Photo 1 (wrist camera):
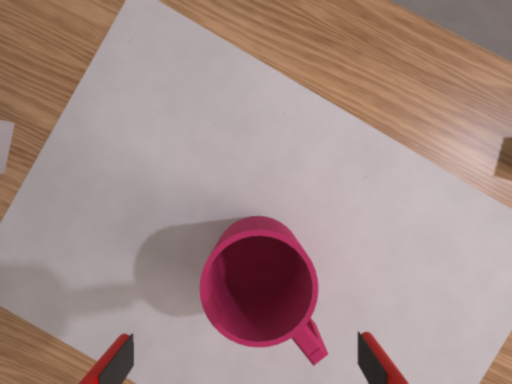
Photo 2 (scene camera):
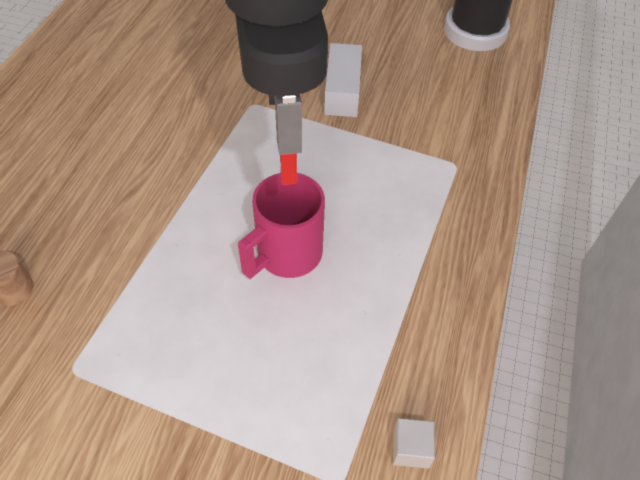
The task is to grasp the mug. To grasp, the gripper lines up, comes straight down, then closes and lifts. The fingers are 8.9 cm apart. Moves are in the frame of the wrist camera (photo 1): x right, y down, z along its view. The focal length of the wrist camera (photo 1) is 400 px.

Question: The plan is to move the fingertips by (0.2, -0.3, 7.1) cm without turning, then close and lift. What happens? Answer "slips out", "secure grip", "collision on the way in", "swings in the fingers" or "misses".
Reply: misses

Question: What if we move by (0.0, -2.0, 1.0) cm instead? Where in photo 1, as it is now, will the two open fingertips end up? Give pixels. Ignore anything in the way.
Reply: (141, 291) and (351, 290)
